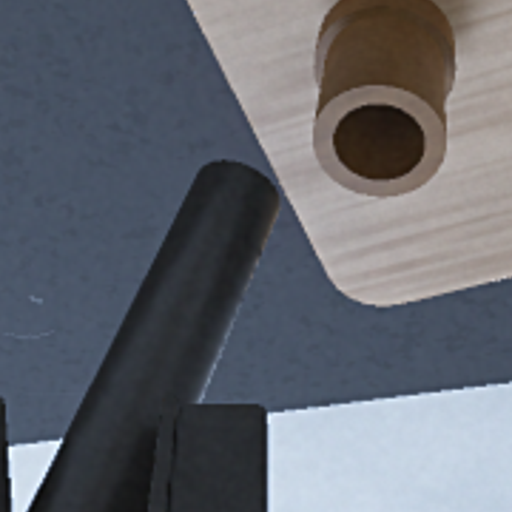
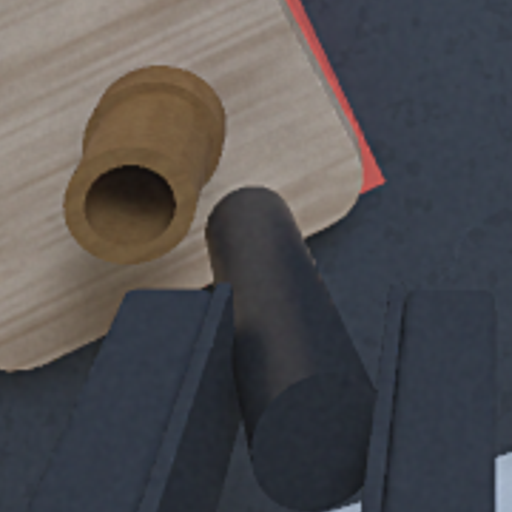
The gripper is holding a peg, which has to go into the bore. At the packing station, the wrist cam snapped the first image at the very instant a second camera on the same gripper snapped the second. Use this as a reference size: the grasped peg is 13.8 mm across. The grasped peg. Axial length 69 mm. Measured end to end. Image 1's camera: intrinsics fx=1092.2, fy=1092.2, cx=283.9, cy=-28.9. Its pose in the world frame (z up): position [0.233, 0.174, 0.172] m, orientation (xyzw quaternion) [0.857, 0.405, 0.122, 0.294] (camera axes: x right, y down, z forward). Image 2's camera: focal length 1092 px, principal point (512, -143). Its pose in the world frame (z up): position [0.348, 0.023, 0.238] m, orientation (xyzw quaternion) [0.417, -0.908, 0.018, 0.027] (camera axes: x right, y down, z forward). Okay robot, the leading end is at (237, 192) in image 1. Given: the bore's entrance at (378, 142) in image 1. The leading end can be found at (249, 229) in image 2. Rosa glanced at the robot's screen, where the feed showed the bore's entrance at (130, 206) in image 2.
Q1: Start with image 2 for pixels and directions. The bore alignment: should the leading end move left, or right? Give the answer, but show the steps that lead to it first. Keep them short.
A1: Leading end at (249, 229), bore at (130, 206)
Gap along the axis ≈ 13.7 mm
Pushed straight in, it lands at (255, 188)
Its miss has a component of 117.0 px right
Scale that way ≈ 5.97 px/mm
Offset = 117.0 / 5.97 = 19.6 mm
Answer: left

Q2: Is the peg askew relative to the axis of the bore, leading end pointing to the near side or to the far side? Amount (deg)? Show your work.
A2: Leading end at (249, 229)
50 mm back along its center line: (294, 363)
If it were straight, that would be at (214, 450)
The difference has a component of 89.4 px to the near side
At about 7.86 px/mm, that's 89.4 / 7.86 = 11.4 mm
Its back end leans asin(11.4 / 50) = 13° that way, so its leading end points to the far side
Answer: far side, 13 degrees

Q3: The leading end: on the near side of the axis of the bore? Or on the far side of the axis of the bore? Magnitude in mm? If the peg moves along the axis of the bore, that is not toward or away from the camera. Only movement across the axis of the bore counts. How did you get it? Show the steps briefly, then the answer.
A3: Image 2: leading end at (249, 229), bore at (130, 206)
Image 1: leading end at (237, 192), bore at (378, 142)
Let g be the gap along the axis, d the offset away from image 2's camera, and s the offset to the right in image 2
s ≈ 19.6 mm
In image 2 it looks -1.5 mm out along the axis: 0.49 g + 0.87 d - 0.09 s = -1.5
In image 1 it looks 9.4 mm out along the axis: 0.57 g - 0.79 d - 0.22 s = 9.4
Solving: g = 13.7 mm, d = -7.4 mm
Answer: near side, 7.4 mm

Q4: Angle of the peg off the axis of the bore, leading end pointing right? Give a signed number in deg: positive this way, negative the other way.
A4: -7
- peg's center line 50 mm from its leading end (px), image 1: (97, 499)
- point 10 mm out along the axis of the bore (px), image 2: (118, 236)
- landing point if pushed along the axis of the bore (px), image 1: (250, 141)
